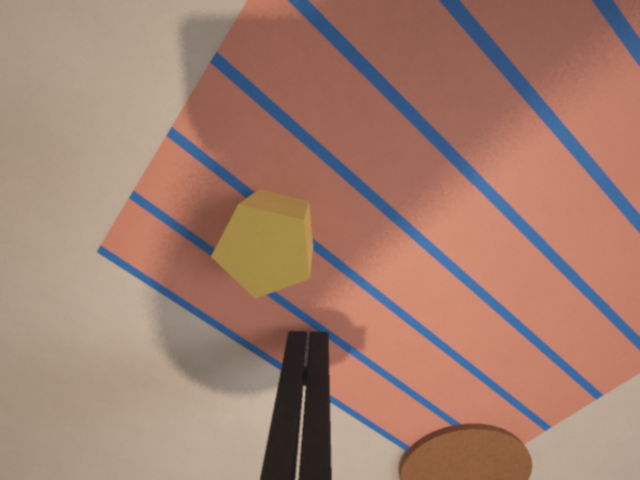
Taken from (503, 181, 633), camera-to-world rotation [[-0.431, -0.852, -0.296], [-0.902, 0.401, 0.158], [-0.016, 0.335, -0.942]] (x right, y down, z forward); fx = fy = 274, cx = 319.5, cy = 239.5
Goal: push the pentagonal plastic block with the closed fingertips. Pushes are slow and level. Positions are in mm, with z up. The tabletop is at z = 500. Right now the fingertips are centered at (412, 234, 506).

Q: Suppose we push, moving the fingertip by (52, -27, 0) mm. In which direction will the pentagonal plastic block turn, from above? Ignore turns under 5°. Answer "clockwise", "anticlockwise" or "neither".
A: anticlockwise

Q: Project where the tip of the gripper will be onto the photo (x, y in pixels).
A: (310, 242)

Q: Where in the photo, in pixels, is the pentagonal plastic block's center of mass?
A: (271, 238)

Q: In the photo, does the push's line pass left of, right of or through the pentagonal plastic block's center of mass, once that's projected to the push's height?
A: Right of it

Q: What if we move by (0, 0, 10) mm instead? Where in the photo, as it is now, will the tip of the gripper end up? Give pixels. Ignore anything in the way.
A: (307, 353)

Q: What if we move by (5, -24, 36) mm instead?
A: (348, 369)
